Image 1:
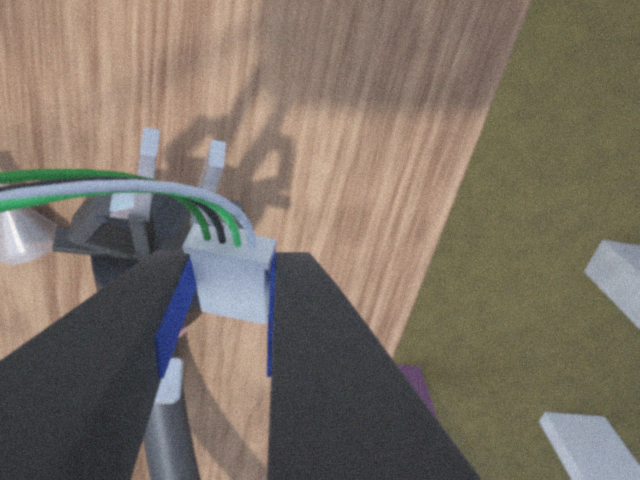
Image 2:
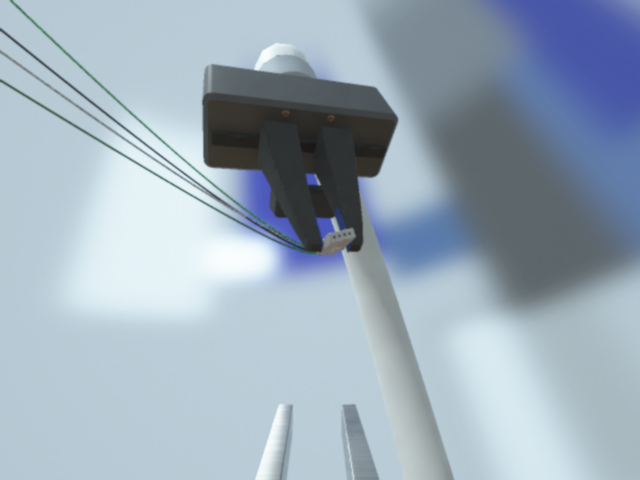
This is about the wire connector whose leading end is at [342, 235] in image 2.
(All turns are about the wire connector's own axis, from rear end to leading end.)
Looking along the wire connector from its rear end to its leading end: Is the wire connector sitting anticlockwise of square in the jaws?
No

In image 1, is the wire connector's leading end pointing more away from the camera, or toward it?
Away

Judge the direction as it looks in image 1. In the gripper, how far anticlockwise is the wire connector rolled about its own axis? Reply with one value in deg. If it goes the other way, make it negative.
-13

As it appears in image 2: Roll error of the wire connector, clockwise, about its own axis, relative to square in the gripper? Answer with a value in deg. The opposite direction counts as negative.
-13
